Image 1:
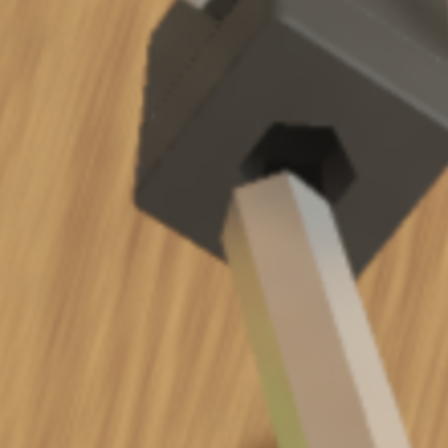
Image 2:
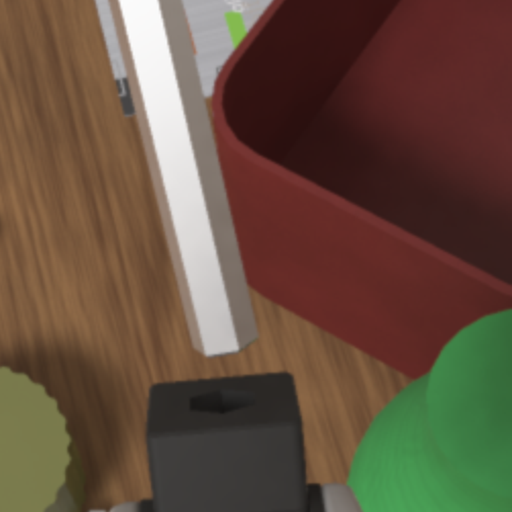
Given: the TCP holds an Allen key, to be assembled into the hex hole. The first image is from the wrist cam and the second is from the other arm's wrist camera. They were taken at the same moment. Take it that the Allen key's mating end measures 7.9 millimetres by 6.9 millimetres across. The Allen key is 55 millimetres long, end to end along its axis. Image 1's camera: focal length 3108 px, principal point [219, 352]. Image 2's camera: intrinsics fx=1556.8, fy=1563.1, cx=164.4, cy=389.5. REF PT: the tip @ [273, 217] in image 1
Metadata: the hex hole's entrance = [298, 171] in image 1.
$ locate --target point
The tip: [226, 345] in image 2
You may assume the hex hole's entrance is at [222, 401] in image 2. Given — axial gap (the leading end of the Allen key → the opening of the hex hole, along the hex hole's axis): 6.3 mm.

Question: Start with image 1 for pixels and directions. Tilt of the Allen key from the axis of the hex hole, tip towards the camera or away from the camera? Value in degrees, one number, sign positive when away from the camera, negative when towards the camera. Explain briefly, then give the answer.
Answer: If it were straight, the Allen key would be seen about 27° from end-on
It's seen about 29° from end-on
Its tail end leans 29 - 27 = 2° away from the camera, so its tip points towards the camera
Answer: -2

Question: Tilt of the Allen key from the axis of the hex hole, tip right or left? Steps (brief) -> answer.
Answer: Tip at [273, 217]
20 mm back along its center line: [316, 358]
If it were straight, that would be at [271, 354]
The difference has a component of 44.9 px right
At about 15.17 px/mm, that's 44.9 / 15.17 = 3.0 mm
Its tail end leans asin(3.0 / 20) = 9° that way, so its tip points left
Answer: left

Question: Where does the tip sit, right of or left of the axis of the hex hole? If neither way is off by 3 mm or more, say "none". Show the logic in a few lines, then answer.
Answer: Tip at [273, 217], hex hole at [298, 171]
Gap along the axis ≈ 6.3 mm
Pushed straight in, it lands at [273, 179]
Its miss has a component of 24.3 px left
Scale that way ≈ 13.67 px/mm
Offset = 24.3 / 13.67 = 1.8 mm
Answer: none

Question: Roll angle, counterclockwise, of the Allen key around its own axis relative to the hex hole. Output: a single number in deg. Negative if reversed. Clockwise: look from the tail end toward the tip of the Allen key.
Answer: 22
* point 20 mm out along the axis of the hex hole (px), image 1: [298, 301]
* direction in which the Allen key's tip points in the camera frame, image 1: [-0.13, -0.50, 0.86]
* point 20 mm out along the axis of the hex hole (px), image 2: [206, 235]
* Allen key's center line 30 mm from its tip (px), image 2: [167, 97]
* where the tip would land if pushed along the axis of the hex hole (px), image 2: [231, 396]
